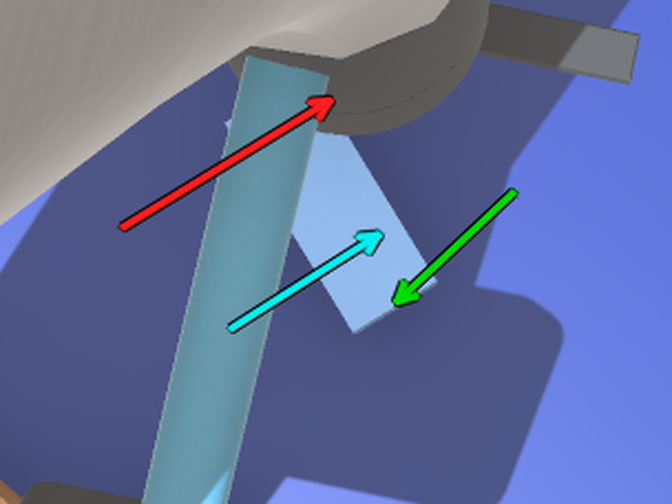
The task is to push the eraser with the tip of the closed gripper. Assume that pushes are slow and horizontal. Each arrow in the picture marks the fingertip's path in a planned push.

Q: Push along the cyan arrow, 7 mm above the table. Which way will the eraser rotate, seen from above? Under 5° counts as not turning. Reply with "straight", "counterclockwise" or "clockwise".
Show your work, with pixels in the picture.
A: The push goes from (231, 328) to (378, 234).
In the picture, it goes mostly right.
The center of mass is at (332, 204).
The push's line passes below the center of mass.
Pushing right, below the center of mass, turns it counterclockwise.
Answer: counterclockwise
